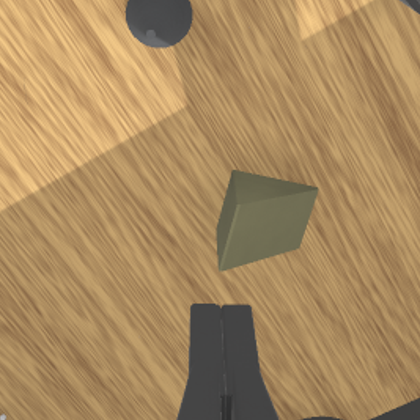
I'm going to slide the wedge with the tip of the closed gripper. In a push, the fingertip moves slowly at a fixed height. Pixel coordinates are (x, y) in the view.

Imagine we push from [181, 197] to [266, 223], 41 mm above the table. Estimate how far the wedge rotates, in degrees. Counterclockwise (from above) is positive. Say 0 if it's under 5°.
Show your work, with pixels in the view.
In the view, it goes mostly right.
The center of mass is at [256, 218]. Projected to the push's height, it's at [260, 237].
The push's line passes above the center of mass.
Pushing right, above the center of mass, turns it clockwise.
Answer: -20
